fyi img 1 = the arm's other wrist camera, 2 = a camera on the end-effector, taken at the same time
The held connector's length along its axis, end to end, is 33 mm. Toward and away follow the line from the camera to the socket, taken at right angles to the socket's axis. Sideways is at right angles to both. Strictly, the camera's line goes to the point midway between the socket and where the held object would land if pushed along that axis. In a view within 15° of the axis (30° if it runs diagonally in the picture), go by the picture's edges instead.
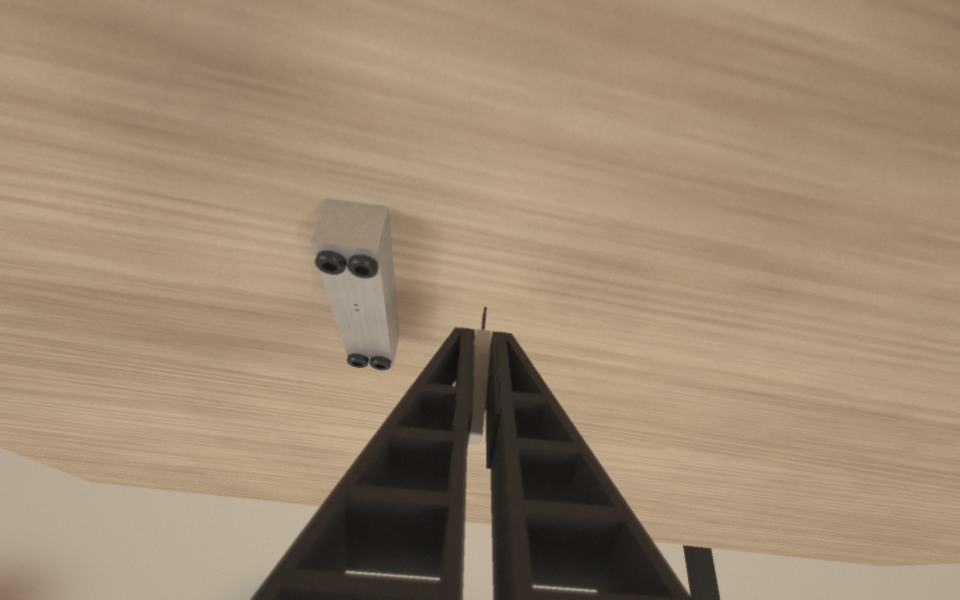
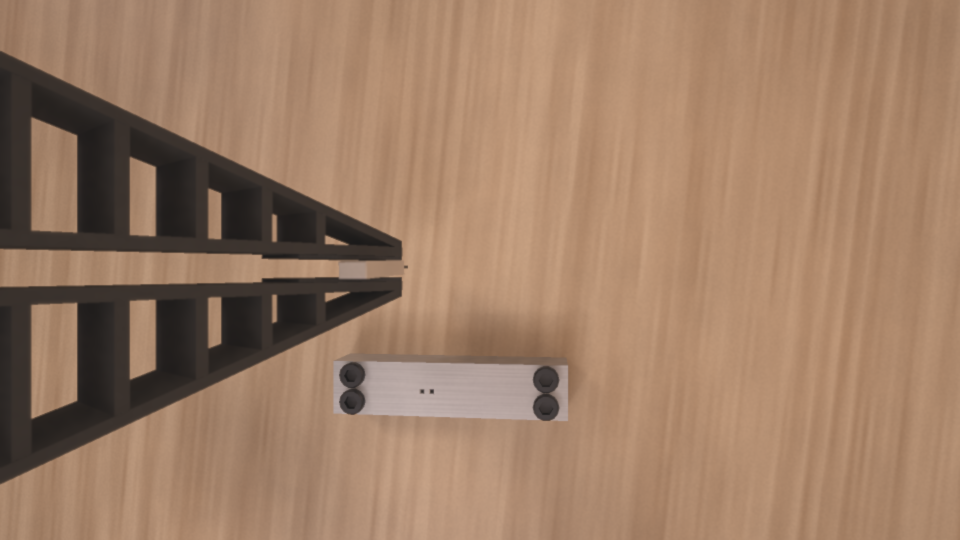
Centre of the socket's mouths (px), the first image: [356, 308]
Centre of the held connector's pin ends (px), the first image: [484, 310]
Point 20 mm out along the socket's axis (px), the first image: [337, 380]
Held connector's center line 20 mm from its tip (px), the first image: [477, 384]
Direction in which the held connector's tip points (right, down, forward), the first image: [0.08, -0.80, 0.59]
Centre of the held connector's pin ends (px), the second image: [402, 266]
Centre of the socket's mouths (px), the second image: [426, 391]
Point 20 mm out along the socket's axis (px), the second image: [407, 411]
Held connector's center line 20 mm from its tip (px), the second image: [374, 268]
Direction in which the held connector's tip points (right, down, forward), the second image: [0.18, -0.02, 0.98]
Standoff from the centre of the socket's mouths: 0 mm
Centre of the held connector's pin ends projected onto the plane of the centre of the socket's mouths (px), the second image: [402, 266]
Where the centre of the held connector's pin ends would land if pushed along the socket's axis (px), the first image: [484, 309]
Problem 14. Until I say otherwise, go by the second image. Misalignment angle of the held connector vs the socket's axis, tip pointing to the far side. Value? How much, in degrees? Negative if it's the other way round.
-3
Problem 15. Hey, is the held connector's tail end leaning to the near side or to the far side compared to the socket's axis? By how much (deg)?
Far side, 3°
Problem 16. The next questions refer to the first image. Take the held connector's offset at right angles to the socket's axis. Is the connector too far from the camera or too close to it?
Too close to the camera, by 9 mm.
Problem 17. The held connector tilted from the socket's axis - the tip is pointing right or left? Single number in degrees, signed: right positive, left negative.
+1
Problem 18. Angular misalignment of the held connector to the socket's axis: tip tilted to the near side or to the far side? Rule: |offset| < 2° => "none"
Far side
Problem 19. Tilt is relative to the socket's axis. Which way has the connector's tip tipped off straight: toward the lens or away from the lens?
Away from the lens, by 3°.
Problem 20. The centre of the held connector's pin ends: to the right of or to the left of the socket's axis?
Right
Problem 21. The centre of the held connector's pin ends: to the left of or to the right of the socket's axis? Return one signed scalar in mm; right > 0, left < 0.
+32
